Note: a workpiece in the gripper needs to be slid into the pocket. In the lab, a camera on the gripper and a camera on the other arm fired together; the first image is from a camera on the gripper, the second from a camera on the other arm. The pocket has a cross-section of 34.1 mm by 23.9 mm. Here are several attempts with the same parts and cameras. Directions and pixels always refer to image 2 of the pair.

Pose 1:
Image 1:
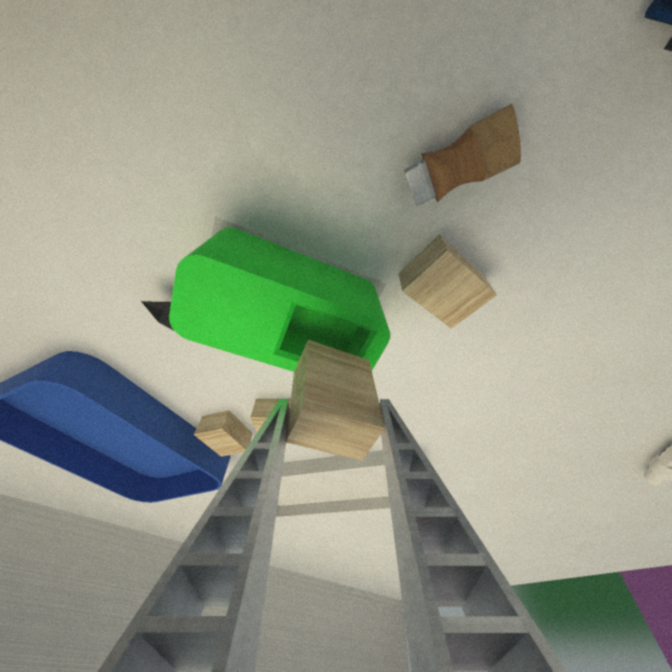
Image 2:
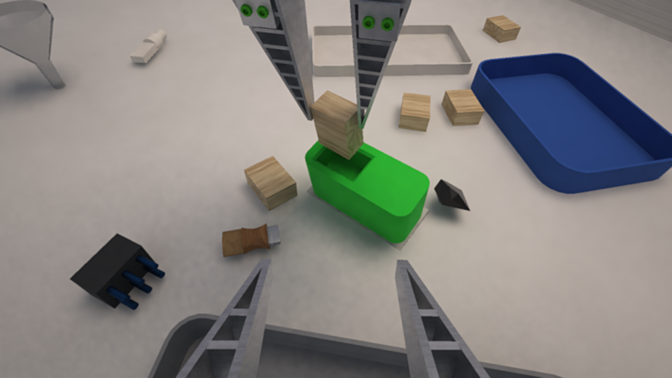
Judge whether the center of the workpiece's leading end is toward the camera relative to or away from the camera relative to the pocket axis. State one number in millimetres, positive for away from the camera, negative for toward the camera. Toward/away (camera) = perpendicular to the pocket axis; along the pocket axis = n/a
7.9
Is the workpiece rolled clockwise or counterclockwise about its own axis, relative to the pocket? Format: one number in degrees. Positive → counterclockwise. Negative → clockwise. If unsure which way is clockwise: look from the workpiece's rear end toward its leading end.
-1
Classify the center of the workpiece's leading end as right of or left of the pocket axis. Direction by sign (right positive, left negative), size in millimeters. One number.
-0.3
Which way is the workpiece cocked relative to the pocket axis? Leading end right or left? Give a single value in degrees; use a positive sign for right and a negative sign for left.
2
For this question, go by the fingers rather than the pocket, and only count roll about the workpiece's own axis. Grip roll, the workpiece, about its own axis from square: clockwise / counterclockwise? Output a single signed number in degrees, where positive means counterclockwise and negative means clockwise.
-23
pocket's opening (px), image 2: [343, 157]
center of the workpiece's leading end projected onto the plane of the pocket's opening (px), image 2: [341, 149]

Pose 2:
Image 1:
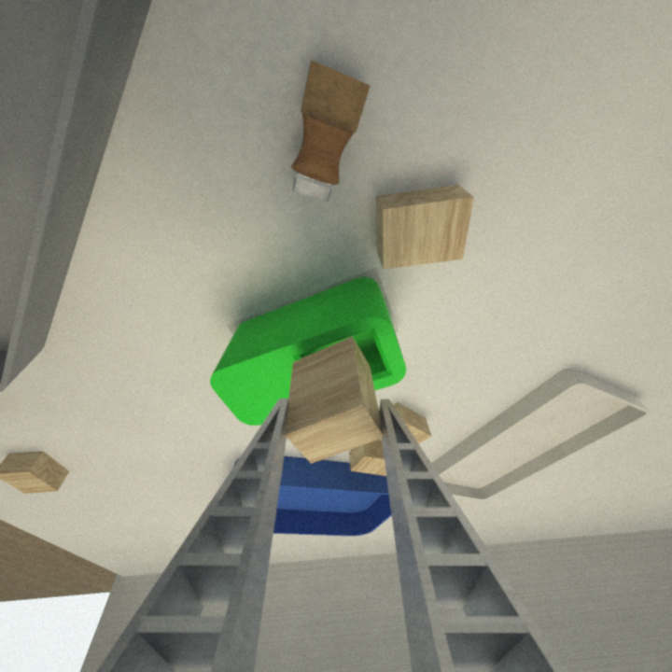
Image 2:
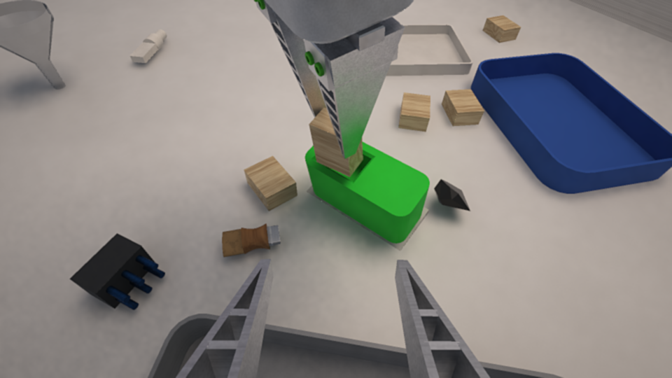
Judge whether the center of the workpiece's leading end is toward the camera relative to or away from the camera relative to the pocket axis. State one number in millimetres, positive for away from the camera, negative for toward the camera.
-7.2
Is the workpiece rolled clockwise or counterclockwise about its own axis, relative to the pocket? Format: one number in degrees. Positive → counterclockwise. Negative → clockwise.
5
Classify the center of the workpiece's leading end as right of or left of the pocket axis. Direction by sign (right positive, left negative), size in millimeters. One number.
-2.8
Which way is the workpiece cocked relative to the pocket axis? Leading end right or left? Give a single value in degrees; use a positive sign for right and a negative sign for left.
0
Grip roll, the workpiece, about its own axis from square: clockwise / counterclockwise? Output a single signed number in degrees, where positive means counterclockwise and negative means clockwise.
27
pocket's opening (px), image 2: [343, 157]
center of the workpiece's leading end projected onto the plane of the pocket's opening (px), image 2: [340, 166]
